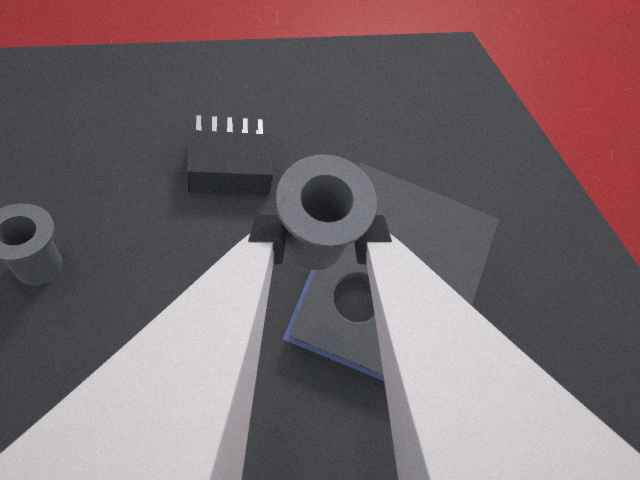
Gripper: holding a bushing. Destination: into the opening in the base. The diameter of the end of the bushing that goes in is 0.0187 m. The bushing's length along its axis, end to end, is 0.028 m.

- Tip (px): (314, 240)
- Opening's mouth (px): (358, 297)
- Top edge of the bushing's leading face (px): (314, 213)
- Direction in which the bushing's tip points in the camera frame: [-0.12, 0.38, 0.92]
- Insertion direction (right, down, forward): [-0.08, 0.23, 0.97]
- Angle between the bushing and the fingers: 49°

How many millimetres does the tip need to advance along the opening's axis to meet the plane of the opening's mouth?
Can't tell exactly when looking along the axis: probably 50 to 71 mm. A side view would help.
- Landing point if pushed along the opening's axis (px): (305, 273)
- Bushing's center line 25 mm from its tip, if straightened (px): (321, 218)

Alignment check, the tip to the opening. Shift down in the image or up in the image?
Down

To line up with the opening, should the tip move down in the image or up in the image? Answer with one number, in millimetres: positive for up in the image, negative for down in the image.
-9.9

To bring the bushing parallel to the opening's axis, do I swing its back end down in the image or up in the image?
Down

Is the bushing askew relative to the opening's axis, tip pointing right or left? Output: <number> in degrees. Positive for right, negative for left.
-2

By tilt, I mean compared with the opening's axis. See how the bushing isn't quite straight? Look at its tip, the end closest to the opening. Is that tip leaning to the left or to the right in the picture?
Left
